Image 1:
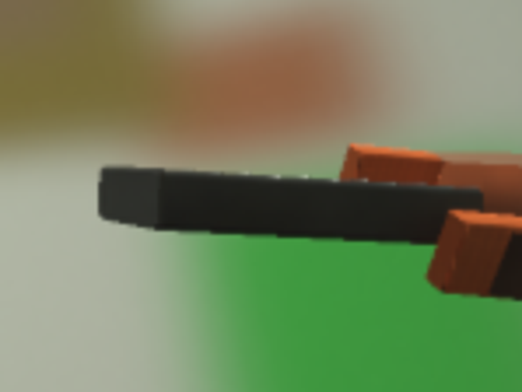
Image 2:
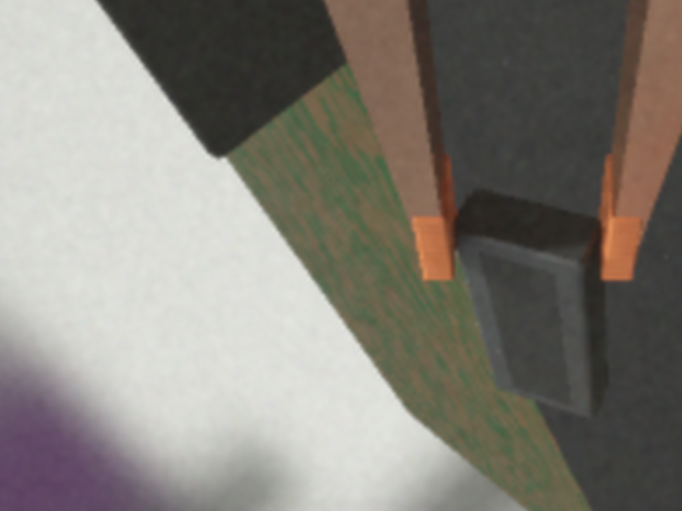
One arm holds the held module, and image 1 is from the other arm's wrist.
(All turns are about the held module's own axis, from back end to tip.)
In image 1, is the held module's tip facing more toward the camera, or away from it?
Toward

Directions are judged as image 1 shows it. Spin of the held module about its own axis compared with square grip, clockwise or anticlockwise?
Anticlockwise

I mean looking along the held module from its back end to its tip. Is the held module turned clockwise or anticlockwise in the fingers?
Clockwise

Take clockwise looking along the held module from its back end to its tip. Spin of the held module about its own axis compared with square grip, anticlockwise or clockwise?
Clockwise

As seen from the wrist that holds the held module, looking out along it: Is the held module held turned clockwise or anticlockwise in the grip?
Clockwise
